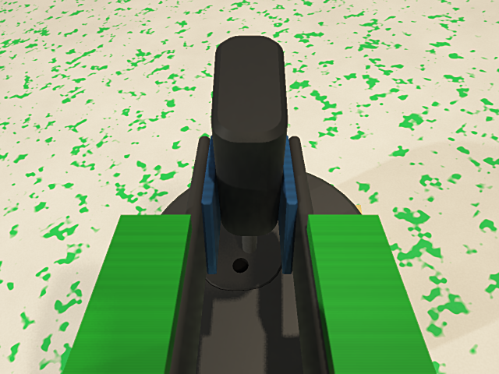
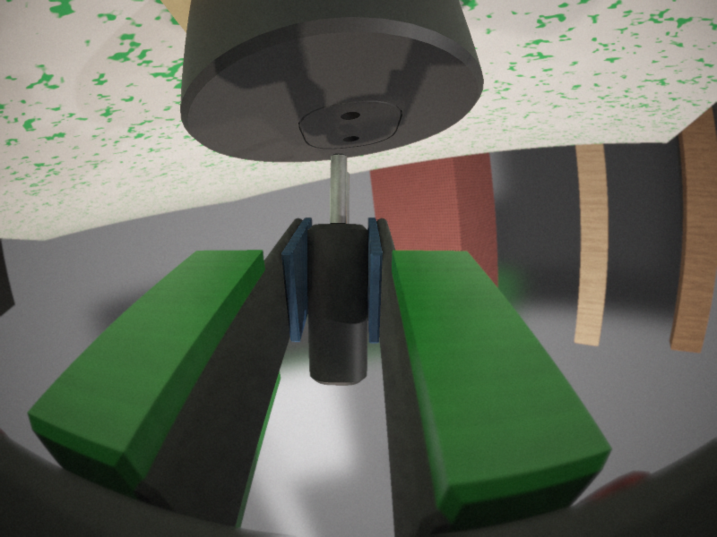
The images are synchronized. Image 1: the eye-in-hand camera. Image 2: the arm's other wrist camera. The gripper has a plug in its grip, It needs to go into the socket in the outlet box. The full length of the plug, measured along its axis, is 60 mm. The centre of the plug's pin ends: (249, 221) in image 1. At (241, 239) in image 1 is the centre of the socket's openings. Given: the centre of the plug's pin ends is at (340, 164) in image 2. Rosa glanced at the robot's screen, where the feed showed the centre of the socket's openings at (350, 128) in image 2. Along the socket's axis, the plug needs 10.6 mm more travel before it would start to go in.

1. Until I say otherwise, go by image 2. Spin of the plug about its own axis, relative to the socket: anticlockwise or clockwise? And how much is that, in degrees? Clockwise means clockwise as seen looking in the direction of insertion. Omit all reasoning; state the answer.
anticlockwise, 1 degree
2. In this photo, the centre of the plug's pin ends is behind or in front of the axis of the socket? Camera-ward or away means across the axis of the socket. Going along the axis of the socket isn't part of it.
behind
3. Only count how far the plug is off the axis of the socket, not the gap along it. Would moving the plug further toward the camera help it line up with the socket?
Yes
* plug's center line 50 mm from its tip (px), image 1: (249, 112)
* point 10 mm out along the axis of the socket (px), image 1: (236, 225)
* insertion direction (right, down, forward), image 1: [0.13, 0.56, 0.82]
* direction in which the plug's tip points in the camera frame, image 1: [0.00, 0.56, 0.83]
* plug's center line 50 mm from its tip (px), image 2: (340, 334)
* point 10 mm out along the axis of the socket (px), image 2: (355, 159)
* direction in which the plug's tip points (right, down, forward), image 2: [0.01, -1.00, -0.05]
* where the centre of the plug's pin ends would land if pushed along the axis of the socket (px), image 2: (336, 131)
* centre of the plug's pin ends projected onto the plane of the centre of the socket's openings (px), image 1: (253, 236)
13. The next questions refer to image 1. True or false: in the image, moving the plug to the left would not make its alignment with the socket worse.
True
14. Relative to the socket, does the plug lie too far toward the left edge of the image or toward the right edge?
It lies too far toward the right edge.
